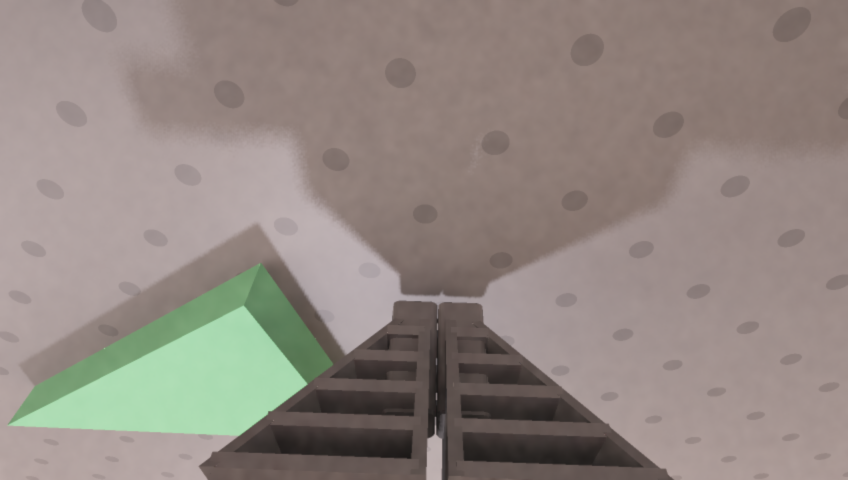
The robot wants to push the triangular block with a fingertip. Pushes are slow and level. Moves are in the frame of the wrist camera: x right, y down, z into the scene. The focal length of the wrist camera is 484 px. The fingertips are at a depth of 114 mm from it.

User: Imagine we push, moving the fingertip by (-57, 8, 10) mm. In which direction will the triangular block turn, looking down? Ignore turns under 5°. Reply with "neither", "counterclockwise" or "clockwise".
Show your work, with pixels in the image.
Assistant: The push goes from (437, 315) to (211, 342).
In the image, it goes mostly left.
The center of mass is at (205, 377).
The push's line passes above the center of mass.
Pushing left, above the center of mass, turns it counterclockwise.
Answer: counterclockwise

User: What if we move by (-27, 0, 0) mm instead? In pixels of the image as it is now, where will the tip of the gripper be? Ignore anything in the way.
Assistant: (320, 315)

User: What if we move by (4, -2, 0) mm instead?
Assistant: (455, 307)

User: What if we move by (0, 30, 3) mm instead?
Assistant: (437, 439)
